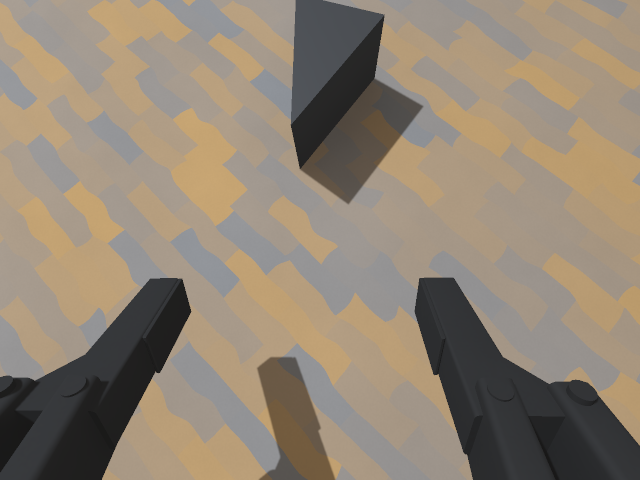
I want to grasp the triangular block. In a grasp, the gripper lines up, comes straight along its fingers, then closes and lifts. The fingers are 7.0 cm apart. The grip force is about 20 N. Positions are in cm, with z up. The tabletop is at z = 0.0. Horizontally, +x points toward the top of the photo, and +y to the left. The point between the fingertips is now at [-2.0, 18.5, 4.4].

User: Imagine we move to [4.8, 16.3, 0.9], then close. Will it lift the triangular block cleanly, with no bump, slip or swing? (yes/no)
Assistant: yes

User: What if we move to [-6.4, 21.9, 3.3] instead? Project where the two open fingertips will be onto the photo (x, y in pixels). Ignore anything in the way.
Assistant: [81, 441] and [307, 445]

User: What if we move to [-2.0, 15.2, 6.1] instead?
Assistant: [289, 287] and [569, 287]

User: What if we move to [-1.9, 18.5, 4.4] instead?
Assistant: [187, 291] and [416, 291]

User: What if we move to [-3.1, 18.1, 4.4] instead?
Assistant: [199, 331] and [436, 331]
